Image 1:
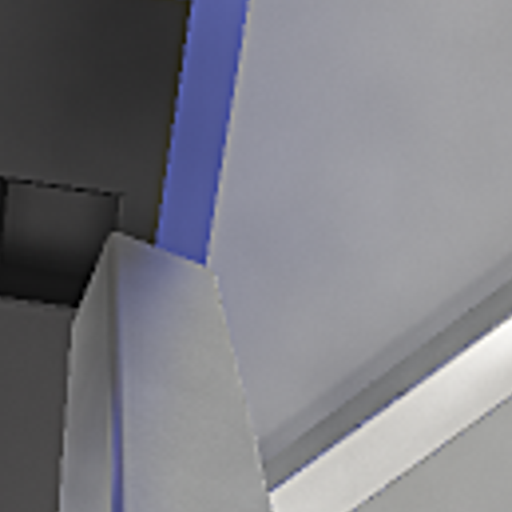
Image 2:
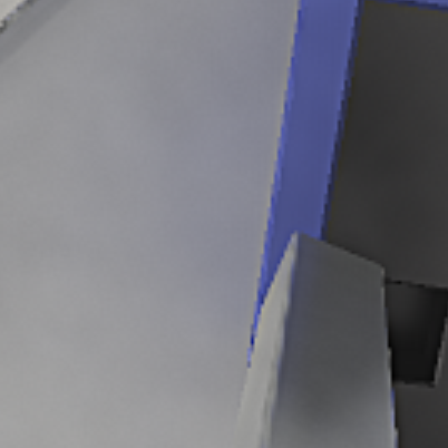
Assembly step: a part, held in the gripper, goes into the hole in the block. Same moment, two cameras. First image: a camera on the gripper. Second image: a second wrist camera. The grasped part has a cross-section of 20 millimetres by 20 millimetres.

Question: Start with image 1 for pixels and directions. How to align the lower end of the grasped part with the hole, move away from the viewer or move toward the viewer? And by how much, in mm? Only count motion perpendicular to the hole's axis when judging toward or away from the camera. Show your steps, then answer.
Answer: Image 1: tip at [143, 301], hole at [52, 248]
Image 2: tip at [320, 291], hole at [394, 332]
Let g be the gap along the axis, d the offset away from image 1's camera, and s the offset to the right in image 1
s ≈ 17.1 mm
In image 1 it looks 4.6 mm out along the axis: 0.28 g + 0.95 d - 0.11 s = 4.6
In image 2 it looks -11.8 mm out along the axis: 0.33 g - 0.86 d - 0.38 s = -11.8
Solving: g = 1.0 mm, d = 6.5 mm
Answer: 6.5 mm toward
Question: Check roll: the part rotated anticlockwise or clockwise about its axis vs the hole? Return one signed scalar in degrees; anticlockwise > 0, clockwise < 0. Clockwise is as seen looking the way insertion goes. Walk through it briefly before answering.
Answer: Across its tip, its midline runs from [90, 281] to [195, 322]
Matched to the hole, that would run from [86, 294] to [199, 309]
So it's rolled about 14° clockwise
Answer: -14
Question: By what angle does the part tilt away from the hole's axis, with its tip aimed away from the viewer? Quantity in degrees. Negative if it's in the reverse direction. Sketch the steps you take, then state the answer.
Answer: Tip at [143, 301]
50 mm back along its center line: [151, 405]
If it were straight, that would be at [136, 409]
The difference has a component of 5.6 px toward the viewer
At about 6.5 px/mm, that's 5.6 / 6.5 = 0.9 mm
Its back end leans asin(0.9 / 50) = 1° that way, so its tip points away from the viewer
Answer: 1
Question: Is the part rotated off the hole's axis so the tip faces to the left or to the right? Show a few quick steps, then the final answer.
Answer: Tip at [143, 301]
50 mm back along its center line: [151, 405]
If it were straight, that would be at [136, 409]
The difference has a component of 13.3 px to the right
At about 6.94 px/mm, that's 13.3 / 6.94 = 1.9 mm
Its back end leans asin(1.9 / 50) = 2° that way, so its tip points to the left
Answer: left
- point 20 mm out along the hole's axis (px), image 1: [43, 282]
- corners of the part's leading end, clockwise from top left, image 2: [294, 229], [384, 266], [345, 350], [258, 314]
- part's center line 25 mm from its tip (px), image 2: [317, 331]
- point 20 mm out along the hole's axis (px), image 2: [402, 365]
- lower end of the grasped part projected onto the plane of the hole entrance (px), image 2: [320, 289]
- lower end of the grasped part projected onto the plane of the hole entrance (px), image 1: [143, 300]
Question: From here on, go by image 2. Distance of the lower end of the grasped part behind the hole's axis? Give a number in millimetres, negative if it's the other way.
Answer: -11.8
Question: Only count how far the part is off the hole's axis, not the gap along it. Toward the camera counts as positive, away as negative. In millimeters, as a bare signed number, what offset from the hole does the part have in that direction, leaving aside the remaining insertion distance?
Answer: 11.8
